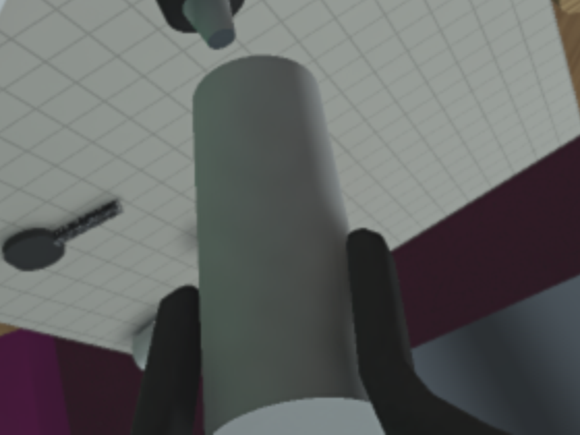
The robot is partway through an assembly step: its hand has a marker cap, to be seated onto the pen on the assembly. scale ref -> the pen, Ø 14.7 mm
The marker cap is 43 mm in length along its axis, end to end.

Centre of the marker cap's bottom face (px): (256, 98)
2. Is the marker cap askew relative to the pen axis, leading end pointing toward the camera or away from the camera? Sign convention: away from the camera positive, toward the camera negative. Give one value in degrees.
10
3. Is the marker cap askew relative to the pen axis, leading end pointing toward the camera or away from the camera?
Away
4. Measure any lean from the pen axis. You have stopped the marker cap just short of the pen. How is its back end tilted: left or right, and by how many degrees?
Left, 13°
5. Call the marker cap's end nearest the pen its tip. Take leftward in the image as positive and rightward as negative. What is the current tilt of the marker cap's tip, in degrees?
-13°
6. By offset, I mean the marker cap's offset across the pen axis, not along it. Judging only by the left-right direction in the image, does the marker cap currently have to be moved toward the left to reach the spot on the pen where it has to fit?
Yes
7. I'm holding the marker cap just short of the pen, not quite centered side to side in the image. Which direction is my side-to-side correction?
Leftward.
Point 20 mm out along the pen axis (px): (272, 152)
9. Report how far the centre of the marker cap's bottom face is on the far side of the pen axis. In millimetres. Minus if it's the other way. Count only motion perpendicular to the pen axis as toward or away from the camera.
4.4
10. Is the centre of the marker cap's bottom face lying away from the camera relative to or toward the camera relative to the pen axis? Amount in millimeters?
4.4 mm away
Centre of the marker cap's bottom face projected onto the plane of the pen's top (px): (234, 52)
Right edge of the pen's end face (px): (235, 32)
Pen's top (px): (221, 39)
